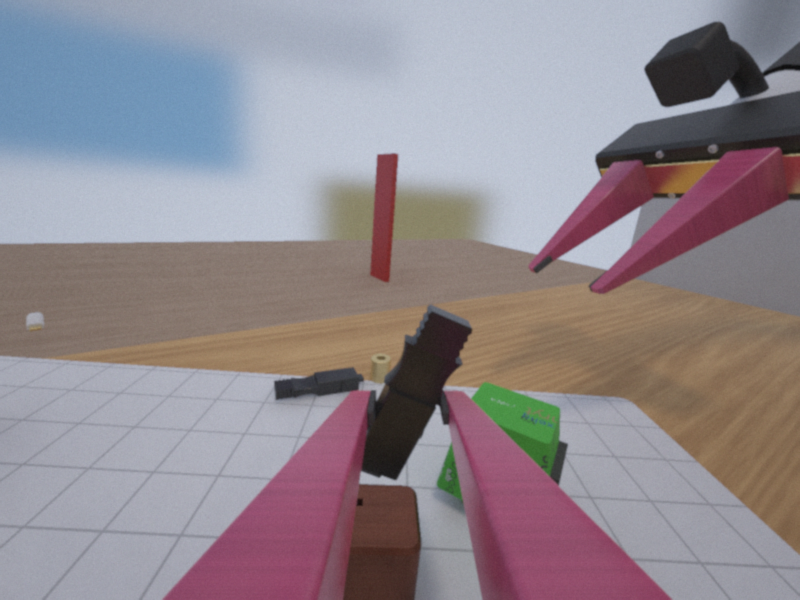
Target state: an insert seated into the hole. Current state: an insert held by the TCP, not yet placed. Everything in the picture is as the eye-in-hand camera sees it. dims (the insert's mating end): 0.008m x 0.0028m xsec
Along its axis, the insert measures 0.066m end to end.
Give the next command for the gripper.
Swing the insert's top 20° to the left, pivoting on its lower end. Roll it 3° anticlockwise, as seen from its top. Move the insert 6 mm to the left and 9 mm away from the viewer. Then push it straight in.

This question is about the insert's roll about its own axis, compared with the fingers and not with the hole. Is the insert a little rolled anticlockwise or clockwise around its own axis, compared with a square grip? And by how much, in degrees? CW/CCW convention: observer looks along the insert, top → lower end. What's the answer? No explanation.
0°

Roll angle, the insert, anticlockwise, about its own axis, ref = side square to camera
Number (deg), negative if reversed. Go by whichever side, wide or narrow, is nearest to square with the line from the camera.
16
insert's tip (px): (370, 471)
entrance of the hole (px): (352, 501)
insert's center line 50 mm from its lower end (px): (428, 358)
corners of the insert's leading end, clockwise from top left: (360, 465), (379, 472), (379, 478), (360, 471)
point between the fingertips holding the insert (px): (407, 395)
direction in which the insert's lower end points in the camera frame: [-0.41, 0.88, 0.25]
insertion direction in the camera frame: [-0.08, 0.96, 0.28]
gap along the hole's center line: 23 mm
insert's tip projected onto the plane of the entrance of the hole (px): (366, 520)
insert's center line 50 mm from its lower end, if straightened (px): (378, 346)
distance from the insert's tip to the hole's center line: 11 mm
